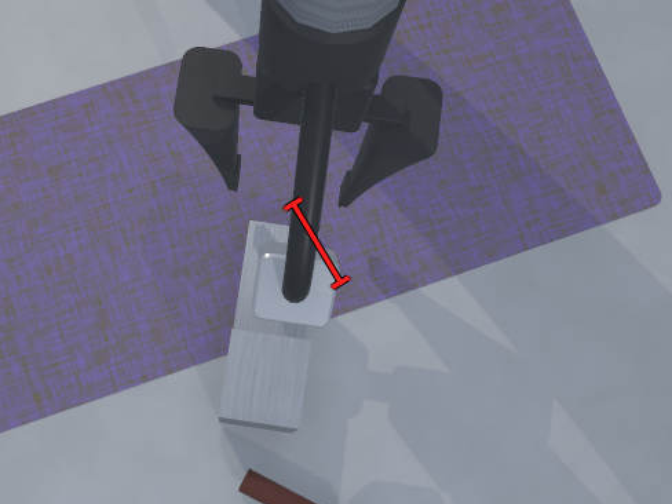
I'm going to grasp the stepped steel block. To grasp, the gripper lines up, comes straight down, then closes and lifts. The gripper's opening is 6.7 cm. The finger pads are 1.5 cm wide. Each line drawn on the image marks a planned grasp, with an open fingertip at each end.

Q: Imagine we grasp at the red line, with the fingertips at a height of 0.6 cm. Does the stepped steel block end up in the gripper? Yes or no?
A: No
